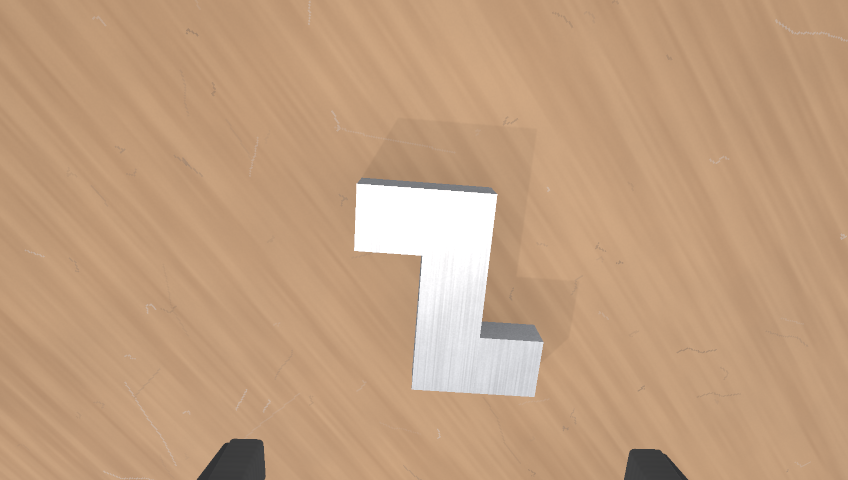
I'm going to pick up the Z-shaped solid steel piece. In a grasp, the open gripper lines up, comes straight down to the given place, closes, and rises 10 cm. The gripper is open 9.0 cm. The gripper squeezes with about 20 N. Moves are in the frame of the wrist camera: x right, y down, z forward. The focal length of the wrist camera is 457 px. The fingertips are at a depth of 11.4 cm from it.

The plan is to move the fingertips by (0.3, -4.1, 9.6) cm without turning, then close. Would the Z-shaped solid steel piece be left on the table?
No.

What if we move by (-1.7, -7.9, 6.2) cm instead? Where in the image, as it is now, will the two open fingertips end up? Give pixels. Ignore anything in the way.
(277, 176) and (511, 184)

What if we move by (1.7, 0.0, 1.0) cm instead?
(339, 440) and (668, 448)

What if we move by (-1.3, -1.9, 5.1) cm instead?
(279, 338) and (528, 345)

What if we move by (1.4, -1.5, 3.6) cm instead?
(345, 358) and (618, 366)

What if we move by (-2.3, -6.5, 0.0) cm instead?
(172, 197) and (533, 210)
